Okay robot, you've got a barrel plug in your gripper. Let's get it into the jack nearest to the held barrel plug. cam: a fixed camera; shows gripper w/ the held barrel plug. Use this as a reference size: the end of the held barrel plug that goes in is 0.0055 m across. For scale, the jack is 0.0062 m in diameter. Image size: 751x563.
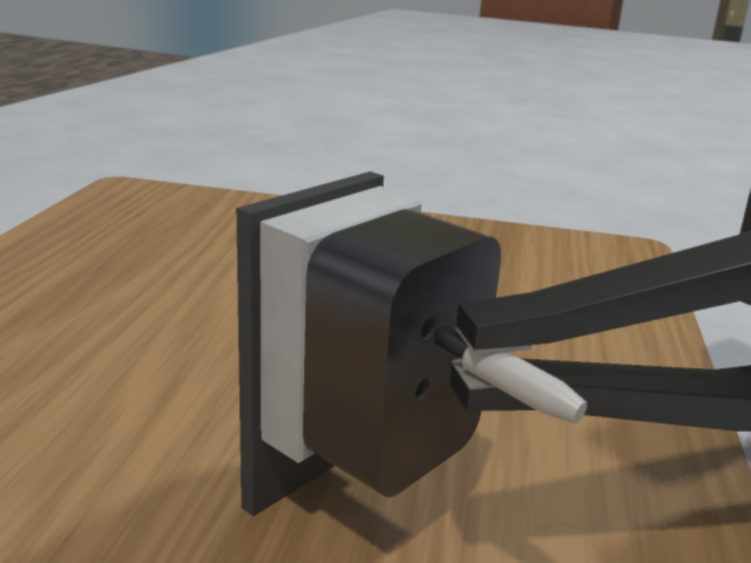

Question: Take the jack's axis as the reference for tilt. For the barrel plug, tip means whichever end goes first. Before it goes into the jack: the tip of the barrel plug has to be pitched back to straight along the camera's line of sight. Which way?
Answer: Away from the lens
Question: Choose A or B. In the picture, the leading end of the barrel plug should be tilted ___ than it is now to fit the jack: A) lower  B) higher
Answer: A
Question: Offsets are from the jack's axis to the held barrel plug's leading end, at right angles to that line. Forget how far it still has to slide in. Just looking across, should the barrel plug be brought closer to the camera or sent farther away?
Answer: farther away
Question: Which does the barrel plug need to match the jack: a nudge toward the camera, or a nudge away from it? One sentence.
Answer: It needs a nudge away from the camera.
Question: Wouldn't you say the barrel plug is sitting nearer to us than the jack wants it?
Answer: Yes
